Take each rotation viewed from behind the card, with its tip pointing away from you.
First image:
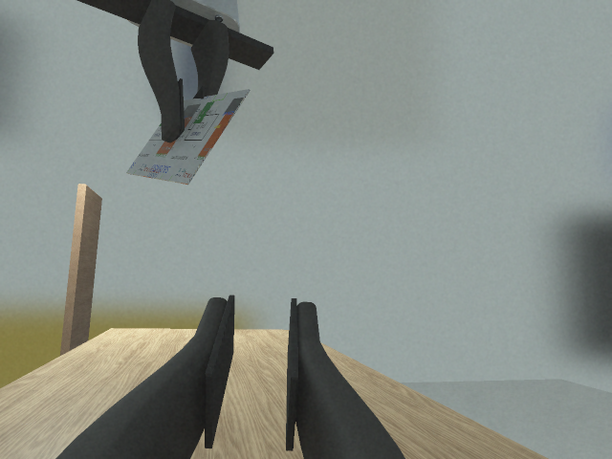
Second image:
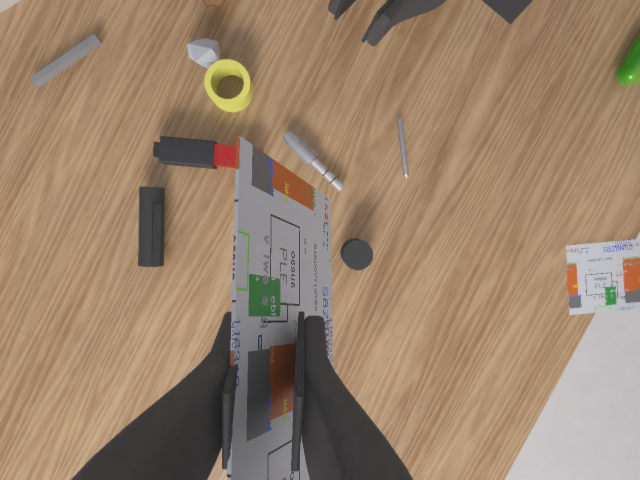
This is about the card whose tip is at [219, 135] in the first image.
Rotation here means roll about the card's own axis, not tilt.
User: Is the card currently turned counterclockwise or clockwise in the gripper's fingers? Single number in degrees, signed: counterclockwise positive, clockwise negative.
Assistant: 26
